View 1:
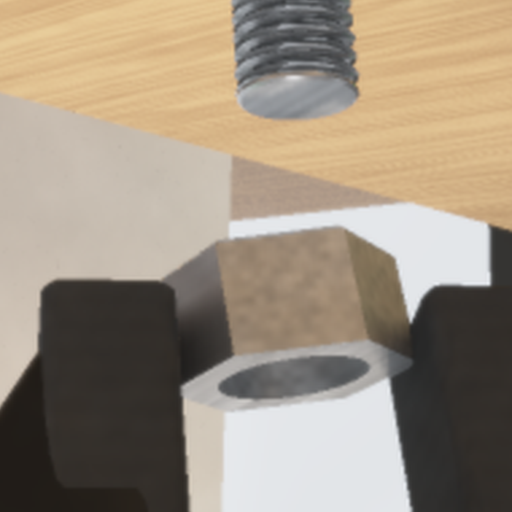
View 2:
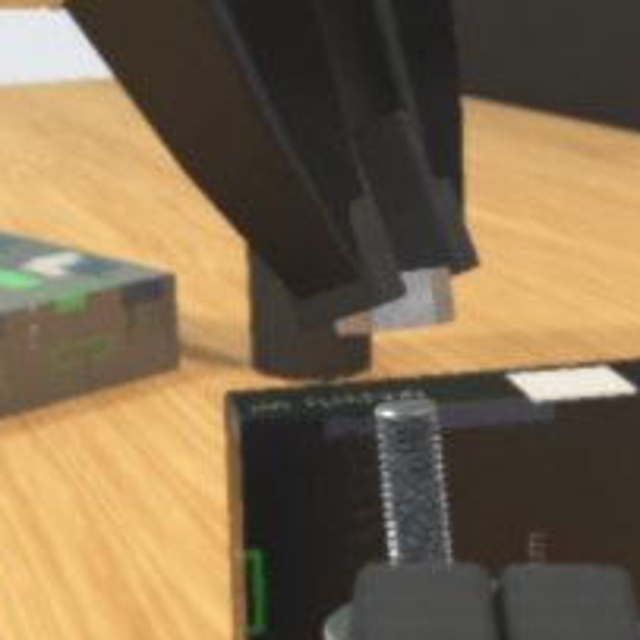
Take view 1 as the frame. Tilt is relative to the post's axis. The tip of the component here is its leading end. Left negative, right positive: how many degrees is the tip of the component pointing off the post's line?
-6.8°
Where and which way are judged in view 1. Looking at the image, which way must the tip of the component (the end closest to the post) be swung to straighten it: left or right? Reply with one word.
right
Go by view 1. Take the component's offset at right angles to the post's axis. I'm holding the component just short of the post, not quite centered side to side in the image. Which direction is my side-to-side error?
Leftward.
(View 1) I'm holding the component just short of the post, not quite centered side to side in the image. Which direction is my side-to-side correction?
Rightward.
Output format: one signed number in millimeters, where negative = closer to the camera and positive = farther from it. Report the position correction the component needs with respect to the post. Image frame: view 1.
-0.6
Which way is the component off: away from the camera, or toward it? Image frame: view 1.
away
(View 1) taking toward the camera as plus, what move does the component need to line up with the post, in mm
+0.6 mm
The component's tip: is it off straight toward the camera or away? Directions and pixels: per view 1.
Away, by 3.1°.
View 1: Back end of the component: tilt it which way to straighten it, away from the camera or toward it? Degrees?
Away from the camera, 3.1°
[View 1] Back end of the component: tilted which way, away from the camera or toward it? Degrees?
Toward the camera, 3.1°
